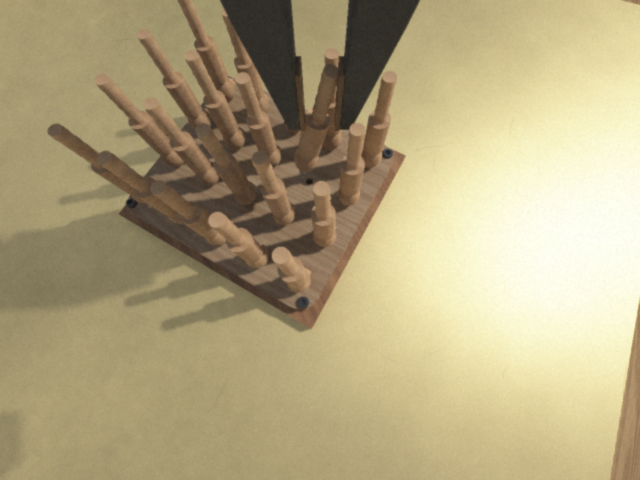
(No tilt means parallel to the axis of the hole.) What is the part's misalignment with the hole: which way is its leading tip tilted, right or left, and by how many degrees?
Left, 13 degrees
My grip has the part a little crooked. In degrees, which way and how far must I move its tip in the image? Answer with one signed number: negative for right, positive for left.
-13°
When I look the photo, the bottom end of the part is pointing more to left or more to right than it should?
left
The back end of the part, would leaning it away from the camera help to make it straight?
Yes
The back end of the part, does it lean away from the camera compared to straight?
No
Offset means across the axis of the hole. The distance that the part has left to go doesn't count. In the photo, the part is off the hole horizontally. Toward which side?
The left side
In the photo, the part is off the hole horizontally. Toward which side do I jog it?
The right side
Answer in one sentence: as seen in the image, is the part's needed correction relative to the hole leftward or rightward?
Its needed correction is rightward.
